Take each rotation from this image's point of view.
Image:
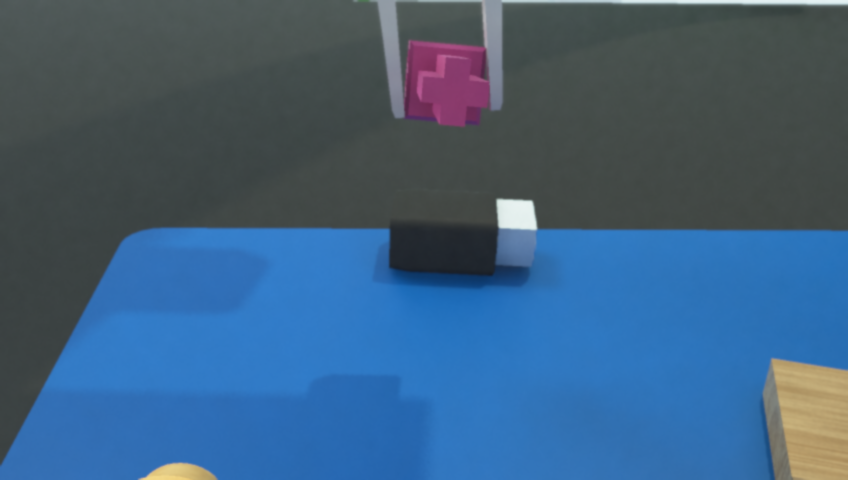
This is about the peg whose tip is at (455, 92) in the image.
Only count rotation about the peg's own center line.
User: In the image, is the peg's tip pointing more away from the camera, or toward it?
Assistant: Toward

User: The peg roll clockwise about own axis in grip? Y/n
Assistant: Yes

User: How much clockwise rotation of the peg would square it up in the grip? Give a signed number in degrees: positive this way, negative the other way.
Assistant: -10
